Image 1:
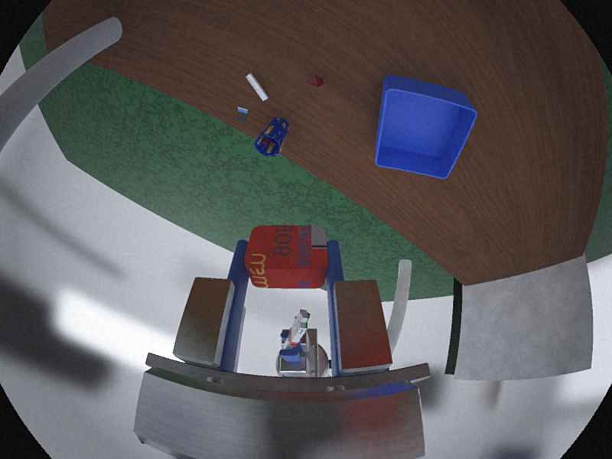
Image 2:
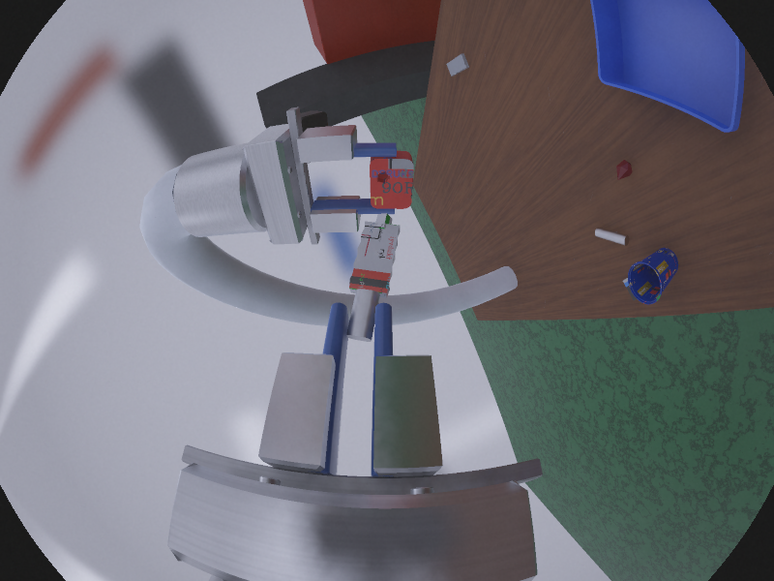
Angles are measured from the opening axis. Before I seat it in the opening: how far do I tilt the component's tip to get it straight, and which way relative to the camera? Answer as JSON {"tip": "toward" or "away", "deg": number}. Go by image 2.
{"tip": "away", "deg": 17}

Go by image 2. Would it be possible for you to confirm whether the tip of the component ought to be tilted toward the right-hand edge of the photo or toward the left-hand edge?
It ought to be tilted toward the left-hand edge.

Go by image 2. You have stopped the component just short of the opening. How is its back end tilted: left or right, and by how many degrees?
Left, 9°

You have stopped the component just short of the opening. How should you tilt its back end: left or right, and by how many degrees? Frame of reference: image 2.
Right, 9°

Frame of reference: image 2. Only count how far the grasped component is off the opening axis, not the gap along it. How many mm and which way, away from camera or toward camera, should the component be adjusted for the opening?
3.7 mm away from the camera.

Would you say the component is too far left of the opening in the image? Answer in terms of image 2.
No

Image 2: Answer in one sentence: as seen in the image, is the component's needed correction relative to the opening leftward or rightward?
Its needed correction is leftward.

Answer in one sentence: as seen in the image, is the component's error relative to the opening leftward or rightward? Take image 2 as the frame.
Its error is rightward.
